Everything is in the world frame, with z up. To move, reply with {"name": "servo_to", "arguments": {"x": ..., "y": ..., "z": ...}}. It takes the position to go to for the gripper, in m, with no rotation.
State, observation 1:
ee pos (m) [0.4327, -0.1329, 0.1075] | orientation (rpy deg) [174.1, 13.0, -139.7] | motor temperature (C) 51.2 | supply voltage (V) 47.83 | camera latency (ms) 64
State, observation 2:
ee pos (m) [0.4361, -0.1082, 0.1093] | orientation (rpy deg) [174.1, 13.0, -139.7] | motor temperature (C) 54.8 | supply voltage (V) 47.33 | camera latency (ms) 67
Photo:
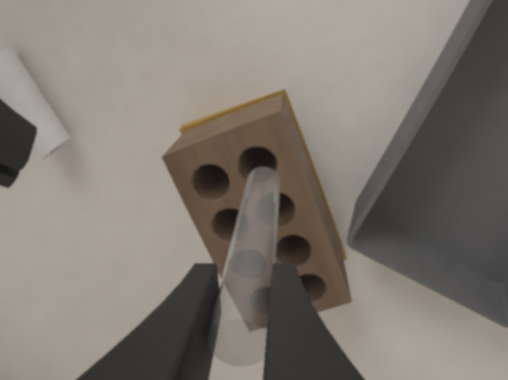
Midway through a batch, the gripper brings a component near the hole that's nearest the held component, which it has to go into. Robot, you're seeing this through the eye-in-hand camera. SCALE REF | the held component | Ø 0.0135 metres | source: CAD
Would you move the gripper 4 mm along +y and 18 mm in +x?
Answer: {"name": "servo_to", "arguments": {"x": 0.4541, "y": -0.1042, "z": 0.1093}}
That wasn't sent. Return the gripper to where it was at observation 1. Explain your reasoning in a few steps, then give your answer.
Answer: Now at [0.4361, -0.1082, 0.1093]
Move by [-0.0034, -0.0247, -0.0018]
x: 0.4361 - 0.0034 = 0.4327
y: -0.1082 - 0.0247 = -0.1329
z: 0.1093 - 0.0018 = 0.1075
So: {"name": "servo_to", "arguments": {"x": 0.4327, "y": -0.1329, "z": 0.1075}}
